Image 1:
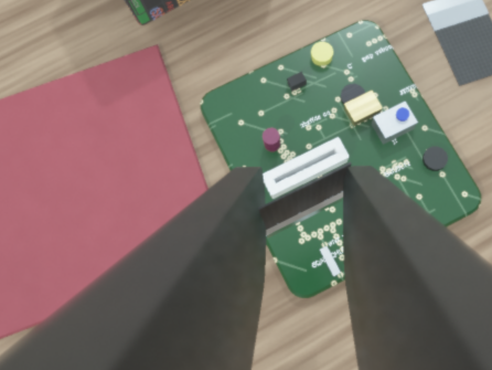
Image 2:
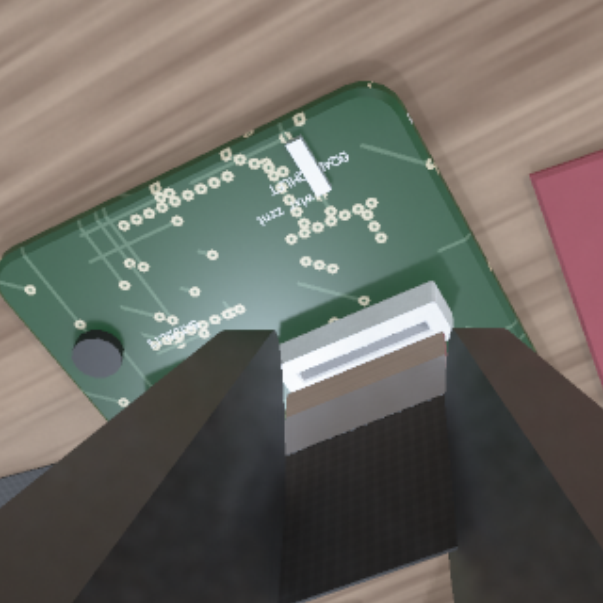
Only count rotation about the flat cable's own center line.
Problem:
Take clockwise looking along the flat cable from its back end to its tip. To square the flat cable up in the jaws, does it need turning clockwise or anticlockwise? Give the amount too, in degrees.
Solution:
Clockwise, 27°

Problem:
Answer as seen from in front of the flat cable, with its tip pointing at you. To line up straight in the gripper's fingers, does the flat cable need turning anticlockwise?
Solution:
Yes

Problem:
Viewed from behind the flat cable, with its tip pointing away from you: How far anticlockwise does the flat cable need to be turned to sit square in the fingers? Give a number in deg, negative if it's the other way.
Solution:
-27

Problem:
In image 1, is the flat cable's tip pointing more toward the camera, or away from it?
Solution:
Away

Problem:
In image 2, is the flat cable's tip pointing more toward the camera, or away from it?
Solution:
Away
